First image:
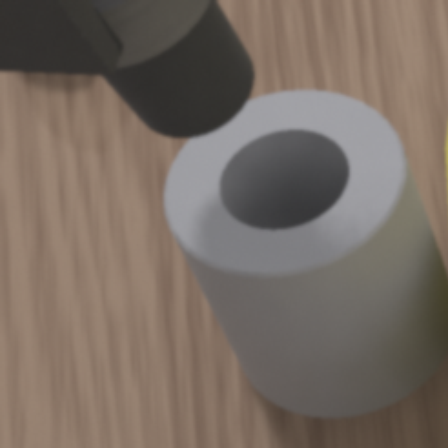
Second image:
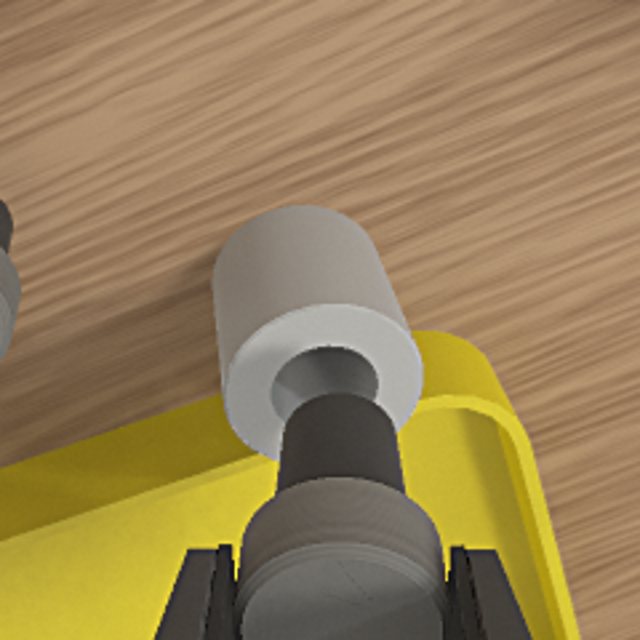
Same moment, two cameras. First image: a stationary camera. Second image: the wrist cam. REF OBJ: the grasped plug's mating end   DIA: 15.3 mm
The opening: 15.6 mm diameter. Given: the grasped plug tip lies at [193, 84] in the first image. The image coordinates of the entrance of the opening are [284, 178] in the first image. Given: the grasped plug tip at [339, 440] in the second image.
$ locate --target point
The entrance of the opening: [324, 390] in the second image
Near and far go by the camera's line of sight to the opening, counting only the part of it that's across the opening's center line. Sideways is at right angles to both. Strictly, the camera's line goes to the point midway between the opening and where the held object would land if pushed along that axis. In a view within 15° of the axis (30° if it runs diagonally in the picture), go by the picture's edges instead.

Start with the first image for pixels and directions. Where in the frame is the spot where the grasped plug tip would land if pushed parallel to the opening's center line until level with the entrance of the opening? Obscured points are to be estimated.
[237, 180]
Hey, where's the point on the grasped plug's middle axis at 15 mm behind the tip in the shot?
[136, 6]
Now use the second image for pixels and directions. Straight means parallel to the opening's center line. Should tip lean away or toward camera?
toward
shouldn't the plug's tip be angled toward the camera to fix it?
yes
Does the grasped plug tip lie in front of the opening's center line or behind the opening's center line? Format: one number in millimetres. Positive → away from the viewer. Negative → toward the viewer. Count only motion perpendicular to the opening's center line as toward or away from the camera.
-5.6
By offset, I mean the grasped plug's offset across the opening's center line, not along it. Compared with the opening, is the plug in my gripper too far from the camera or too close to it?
It's too close to the camera.
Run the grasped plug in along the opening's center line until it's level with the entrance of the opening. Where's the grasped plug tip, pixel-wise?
[319, 359]
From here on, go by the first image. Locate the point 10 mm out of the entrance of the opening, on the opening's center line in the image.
[260, 122]
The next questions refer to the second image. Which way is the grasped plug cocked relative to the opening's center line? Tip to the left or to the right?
right
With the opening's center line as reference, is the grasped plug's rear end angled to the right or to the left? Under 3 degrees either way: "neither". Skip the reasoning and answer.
left
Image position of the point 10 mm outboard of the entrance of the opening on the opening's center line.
[336, 437]
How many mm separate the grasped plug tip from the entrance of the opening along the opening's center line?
16.7 mm
